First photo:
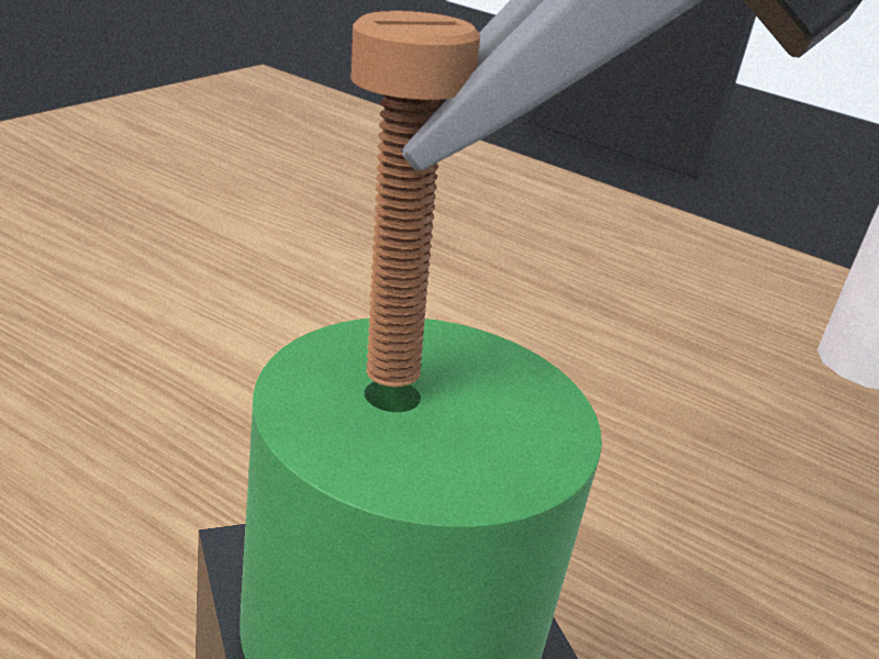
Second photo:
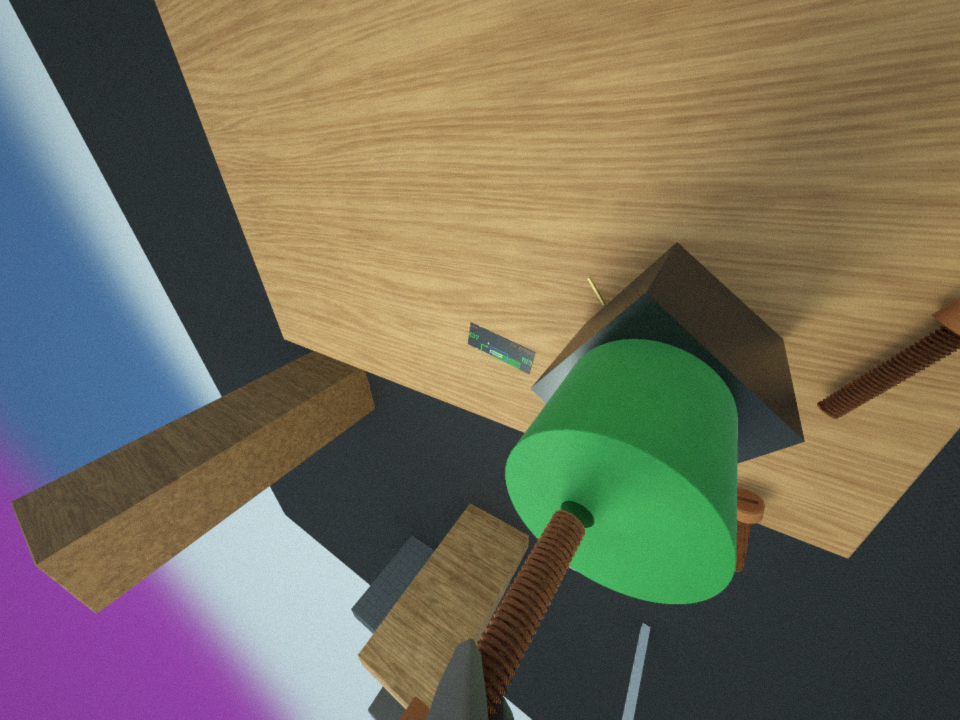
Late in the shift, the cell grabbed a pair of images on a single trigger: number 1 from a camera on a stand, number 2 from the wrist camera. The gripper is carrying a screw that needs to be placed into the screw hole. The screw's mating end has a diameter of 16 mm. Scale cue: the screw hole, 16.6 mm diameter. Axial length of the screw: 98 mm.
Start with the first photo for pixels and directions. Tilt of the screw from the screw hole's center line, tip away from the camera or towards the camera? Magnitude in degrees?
1° towards
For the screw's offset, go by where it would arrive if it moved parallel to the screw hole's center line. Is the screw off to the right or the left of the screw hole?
It's off to the left.
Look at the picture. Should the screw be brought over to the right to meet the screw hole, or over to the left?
right
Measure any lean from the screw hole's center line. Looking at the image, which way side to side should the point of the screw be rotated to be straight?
Left
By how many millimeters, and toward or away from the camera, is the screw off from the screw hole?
1.6 mm away from the camera.
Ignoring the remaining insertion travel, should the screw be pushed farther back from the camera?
No.
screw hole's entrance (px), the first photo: (392, 395)
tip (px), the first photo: (393, 373)
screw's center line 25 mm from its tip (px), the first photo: (398, 295)
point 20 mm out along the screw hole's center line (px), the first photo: (401, 336)
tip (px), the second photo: (569, 522)
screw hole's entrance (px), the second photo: (577, 514)
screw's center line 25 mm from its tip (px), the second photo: (544, 569)
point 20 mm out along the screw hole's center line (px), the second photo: (561, 550)
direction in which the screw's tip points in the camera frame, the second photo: [0.59, -0.44, 0.68]
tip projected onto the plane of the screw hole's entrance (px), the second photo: (574, 511)
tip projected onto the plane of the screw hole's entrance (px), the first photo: (390, 392)
